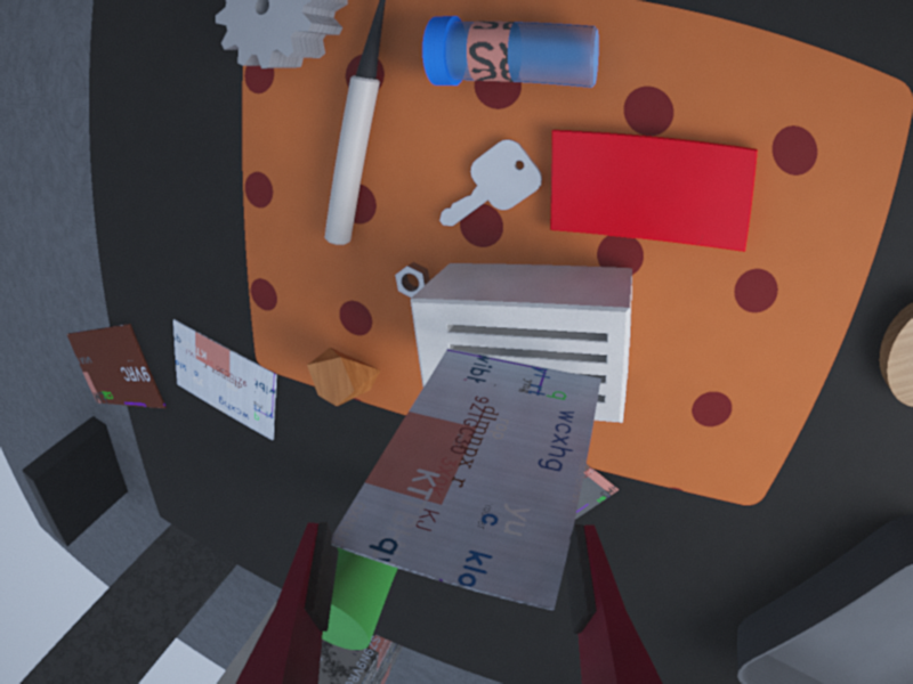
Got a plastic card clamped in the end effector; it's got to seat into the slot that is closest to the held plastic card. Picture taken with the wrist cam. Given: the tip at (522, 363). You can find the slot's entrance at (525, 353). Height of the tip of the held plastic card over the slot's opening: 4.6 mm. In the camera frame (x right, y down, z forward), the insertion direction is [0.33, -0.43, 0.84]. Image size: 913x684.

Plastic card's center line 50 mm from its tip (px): (481, 468)
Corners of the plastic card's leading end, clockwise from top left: (451, 348), (597, 377), (596, 379), (451, 350)
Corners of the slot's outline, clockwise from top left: (449, 344), (606, 355), (606, 363), (449, 352)
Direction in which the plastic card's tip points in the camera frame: [0.32, -0.53, 0.79]
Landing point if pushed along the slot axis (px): (525, 357)
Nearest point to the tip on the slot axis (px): (522, 359)
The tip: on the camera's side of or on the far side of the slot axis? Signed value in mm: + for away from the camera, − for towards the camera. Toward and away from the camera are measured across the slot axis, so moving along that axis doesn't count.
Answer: +1.4
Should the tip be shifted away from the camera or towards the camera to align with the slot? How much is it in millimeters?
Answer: Towards, 1.4 mm
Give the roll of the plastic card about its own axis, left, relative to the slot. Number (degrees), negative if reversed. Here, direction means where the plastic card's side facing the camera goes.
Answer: -8
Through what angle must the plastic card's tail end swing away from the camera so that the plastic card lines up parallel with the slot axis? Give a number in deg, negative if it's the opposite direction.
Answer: -6
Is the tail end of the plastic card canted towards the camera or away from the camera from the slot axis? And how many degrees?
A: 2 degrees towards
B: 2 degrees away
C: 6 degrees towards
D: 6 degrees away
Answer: D
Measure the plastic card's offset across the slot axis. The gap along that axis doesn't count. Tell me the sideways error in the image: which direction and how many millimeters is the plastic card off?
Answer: Right, 0.6 mm
